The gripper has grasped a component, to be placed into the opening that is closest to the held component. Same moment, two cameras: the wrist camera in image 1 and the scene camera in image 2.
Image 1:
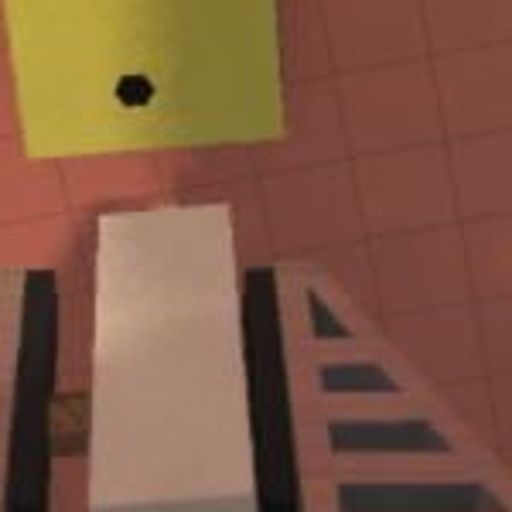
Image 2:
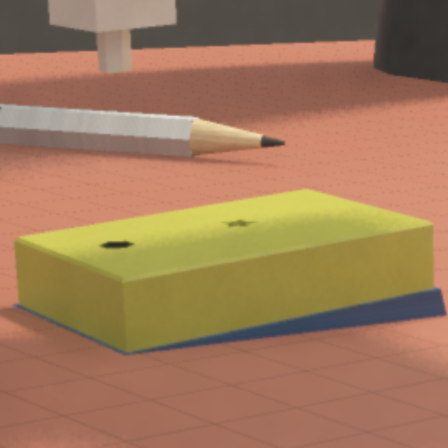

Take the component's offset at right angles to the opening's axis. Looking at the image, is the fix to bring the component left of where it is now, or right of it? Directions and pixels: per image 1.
The fix is to bring it left.
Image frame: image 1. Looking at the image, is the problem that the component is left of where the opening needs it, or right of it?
It's right of it.
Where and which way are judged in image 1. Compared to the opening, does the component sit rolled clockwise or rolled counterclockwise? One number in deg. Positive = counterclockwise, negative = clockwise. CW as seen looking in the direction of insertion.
0.6
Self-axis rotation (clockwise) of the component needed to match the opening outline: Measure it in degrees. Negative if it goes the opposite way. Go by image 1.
0.6
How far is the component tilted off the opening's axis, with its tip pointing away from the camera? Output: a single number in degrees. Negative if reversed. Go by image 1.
0.0
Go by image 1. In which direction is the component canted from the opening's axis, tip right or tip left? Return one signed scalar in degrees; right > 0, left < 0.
0.0
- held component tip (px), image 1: (168, 219)
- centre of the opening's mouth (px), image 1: (134, 90)
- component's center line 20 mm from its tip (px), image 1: (173, 382)
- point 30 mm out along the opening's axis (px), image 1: (133, 286)
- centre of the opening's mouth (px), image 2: (116, 244)
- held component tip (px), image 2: (115, 70)
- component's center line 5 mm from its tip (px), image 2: (112, 25)
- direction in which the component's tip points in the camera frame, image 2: [0.03, 0.94, 0.33]
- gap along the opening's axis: 20.9 mm
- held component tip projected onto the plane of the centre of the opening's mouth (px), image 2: (126, 249)
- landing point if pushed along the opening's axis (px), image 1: (164, 91)
